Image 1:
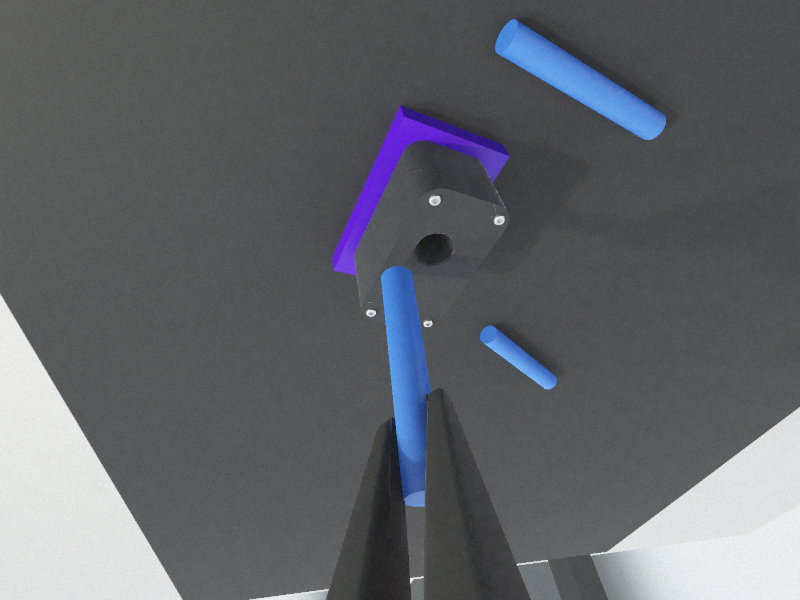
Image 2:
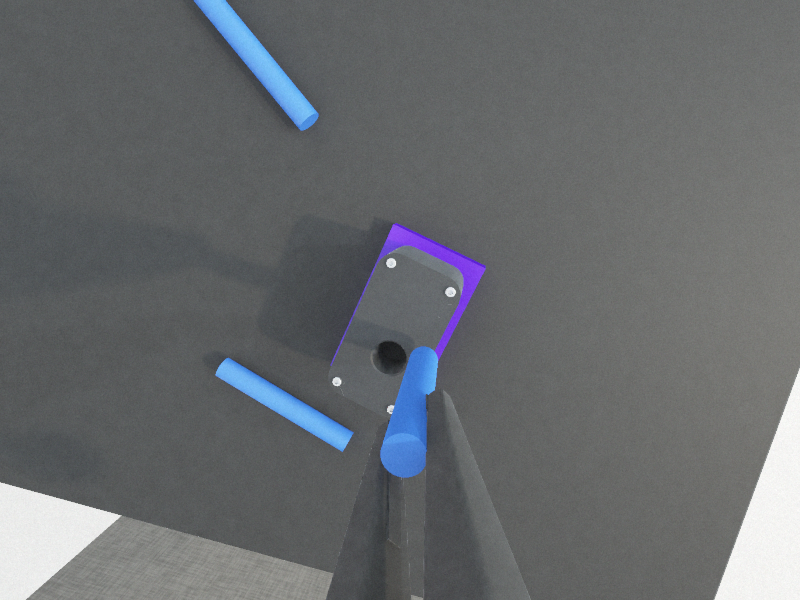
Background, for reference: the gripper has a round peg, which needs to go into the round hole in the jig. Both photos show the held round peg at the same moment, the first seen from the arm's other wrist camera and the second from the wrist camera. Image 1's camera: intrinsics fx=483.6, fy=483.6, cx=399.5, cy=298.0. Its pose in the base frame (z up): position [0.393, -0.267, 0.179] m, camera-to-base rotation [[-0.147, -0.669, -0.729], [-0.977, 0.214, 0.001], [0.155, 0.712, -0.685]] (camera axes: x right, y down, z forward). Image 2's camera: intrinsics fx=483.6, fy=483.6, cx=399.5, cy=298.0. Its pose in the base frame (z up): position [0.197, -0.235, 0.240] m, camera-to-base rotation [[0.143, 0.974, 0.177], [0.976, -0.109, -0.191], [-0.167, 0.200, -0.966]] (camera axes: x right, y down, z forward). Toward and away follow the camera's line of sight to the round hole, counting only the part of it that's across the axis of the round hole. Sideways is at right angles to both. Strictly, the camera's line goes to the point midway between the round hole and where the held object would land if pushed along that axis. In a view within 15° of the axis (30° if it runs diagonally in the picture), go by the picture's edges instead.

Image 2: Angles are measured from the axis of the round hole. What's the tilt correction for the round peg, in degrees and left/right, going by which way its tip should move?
2° right

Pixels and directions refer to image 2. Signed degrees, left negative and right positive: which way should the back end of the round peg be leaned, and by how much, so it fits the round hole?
-2°

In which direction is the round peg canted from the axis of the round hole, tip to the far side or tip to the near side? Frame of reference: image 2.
far side

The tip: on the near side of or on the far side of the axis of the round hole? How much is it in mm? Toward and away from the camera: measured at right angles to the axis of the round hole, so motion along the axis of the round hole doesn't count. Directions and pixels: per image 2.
near side, 10.1 mm

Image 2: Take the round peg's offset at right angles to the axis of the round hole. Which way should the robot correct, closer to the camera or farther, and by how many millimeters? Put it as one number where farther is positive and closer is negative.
+10.1 mm
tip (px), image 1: (396, 277)
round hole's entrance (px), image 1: (434, 250)
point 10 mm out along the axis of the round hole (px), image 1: (440, 266)
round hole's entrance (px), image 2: (389, 358)
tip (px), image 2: (423, 360)
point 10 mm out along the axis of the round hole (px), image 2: (384, 365)
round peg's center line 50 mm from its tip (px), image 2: (414, 404)
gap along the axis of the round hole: 9.6 mm
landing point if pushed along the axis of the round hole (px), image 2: (426, 353)
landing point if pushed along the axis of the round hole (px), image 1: (393, 261)

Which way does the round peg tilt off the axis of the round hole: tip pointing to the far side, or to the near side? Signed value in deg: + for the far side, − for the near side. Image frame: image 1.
-1
